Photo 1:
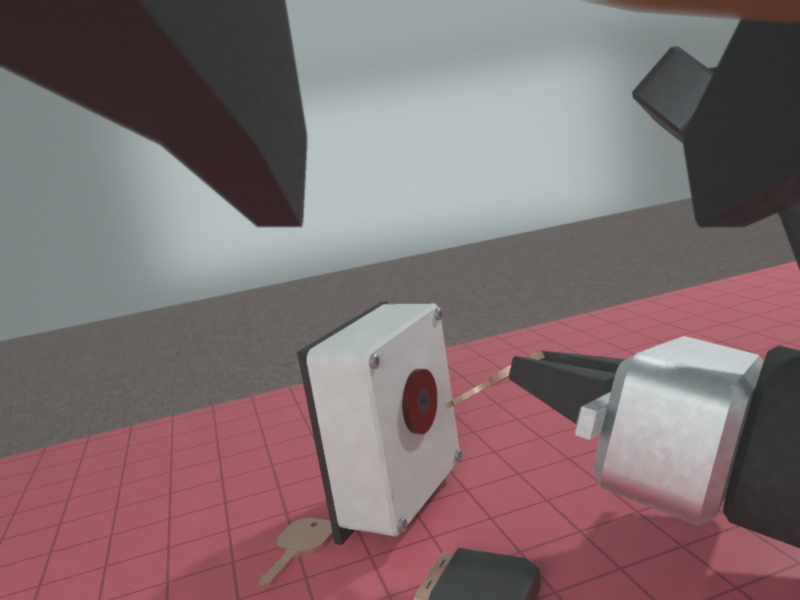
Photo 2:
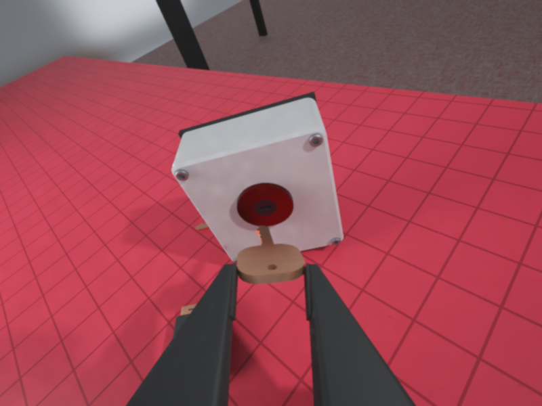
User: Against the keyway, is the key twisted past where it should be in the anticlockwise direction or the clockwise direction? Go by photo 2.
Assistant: clockwise

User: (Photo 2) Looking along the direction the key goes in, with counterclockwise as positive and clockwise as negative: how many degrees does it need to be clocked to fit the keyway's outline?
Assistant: 15°

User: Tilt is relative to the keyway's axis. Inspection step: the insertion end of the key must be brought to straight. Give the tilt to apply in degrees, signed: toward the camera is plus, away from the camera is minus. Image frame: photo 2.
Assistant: 29°

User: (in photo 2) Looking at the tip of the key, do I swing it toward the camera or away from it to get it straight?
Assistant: Toward

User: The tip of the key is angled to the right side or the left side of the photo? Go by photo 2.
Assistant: It is angled to the left side.

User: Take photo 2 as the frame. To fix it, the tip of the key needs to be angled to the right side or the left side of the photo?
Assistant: It needs to be angled to the right side.

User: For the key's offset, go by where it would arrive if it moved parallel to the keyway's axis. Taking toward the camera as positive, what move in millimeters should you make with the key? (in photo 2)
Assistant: 1.4 mm

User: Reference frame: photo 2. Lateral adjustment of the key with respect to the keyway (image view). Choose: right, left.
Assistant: Right

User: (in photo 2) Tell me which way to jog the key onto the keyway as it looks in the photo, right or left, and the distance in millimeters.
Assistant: Right, 2.5 millimeters

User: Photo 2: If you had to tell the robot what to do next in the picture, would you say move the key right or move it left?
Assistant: I'd say move it right.
